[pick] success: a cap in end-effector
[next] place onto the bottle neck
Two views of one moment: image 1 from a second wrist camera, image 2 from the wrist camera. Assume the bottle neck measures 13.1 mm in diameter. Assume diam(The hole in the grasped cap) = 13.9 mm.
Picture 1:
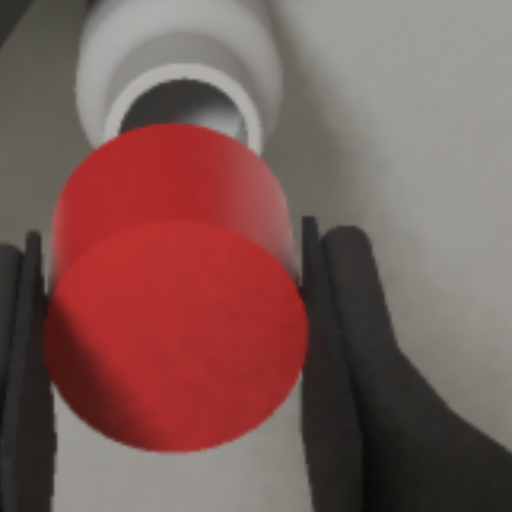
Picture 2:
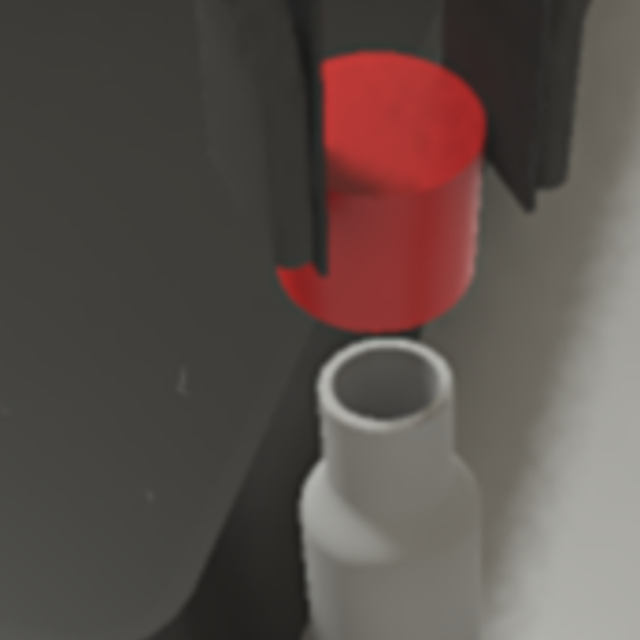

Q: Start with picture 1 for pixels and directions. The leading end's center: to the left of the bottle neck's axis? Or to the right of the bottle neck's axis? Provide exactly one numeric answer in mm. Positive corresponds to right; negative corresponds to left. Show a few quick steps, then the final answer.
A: Leading end at (170, 234), bottle neck at (182, 144)
Gap along the axis ≈ 17.2 mm
Pushed straight on, it lands at (168, 167)
Its miss has a component of 15.8 px left
Scale that way ≈ 12.17 px/mm
Offset = 15.8 / 12.17 = 1.3 mm
=> -1.3

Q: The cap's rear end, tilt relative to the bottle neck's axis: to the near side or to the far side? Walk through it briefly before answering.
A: If it were straight, the cap would be seen about 18° from end-on
It's seen about 26° from end-on
Its rear end leans 26 - 18 = 8° to the far side, so its leading end points to the near side
=> far side

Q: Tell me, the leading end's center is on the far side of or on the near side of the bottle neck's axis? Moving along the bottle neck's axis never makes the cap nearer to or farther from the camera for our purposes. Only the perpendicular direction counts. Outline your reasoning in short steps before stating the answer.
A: Picture 1: leading end at (170, 234), bottle neck at (182, 144)
Picture 2: leading end at (375, 261), bottle neck at (385, 382)
Let g be the gap along the axis, d the offset away from picture 1's camera, and s the offset to the right in picture 1
s ≈ -1.3 mm
In picture 1 it looks 6.5 mm out along the axis: 0.27 g + 0.96 d + 0.02 s = 6.5
In picture 2 it looks 11.0 mm out along the axis: 0.73 g - 0.63 d + 0.27 s = 11.0
Solving: g = 17.2 mm, d = 2.0 mm
=> far side

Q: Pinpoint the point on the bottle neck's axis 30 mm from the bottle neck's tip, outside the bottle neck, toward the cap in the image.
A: (190, 267)

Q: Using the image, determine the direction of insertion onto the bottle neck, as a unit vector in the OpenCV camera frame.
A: [0.05, -0.47, 0.88]

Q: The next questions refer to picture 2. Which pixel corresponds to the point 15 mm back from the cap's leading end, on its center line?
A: (378, 135)

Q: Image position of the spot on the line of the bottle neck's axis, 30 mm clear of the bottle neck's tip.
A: (374, 128)

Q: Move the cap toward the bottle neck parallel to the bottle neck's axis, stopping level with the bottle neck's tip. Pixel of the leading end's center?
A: (381, 399)
